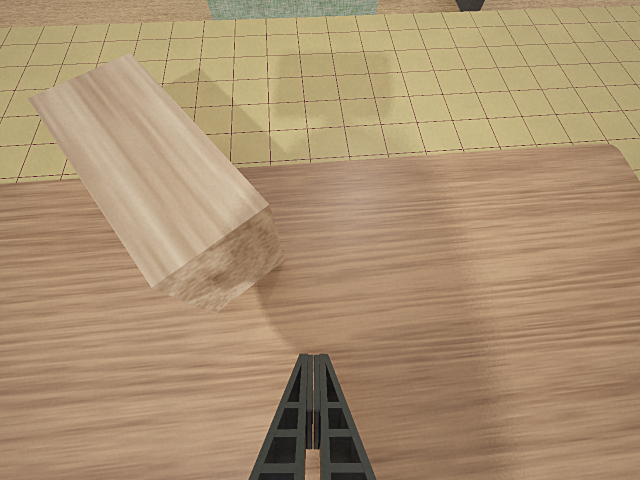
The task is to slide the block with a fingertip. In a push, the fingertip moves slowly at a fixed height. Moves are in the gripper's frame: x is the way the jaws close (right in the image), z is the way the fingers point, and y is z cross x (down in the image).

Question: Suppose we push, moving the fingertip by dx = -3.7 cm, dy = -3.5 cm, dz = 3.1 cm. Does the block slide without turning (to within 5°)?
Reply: Yes.
